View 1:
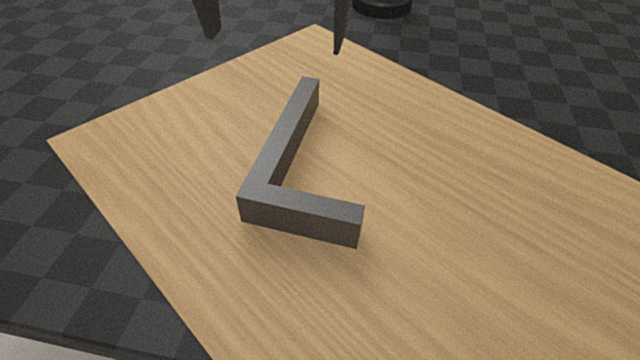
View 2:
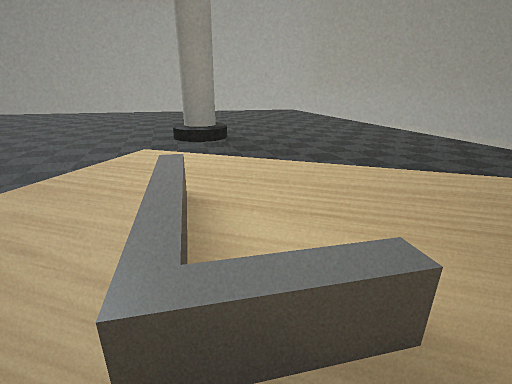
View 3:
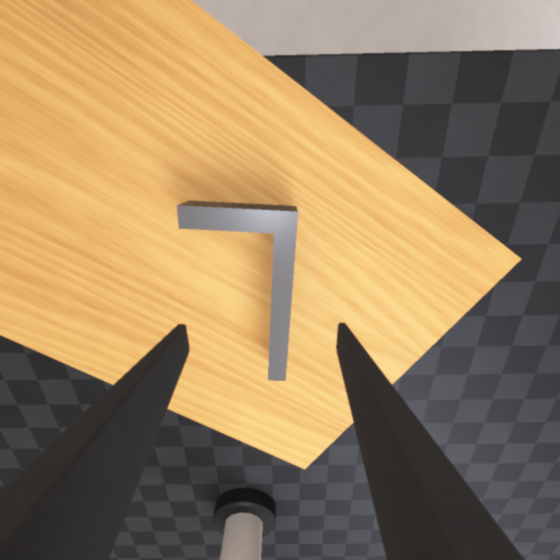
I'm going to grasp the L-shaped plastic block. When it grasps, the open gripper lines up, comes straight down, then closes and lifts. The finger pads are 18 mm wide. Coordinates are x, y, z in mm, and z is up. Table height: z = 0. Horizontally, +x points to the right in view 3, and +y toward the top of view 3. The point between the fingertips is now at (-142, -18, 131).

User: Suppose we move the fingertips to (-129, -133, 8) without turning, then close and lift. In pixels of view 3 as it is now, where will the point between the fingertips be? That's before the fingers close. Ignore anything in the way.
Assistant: (284, 361)

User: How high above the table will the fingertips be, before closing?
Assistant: 8 mm

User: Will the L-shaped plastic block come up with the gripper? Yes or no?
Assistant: Yes
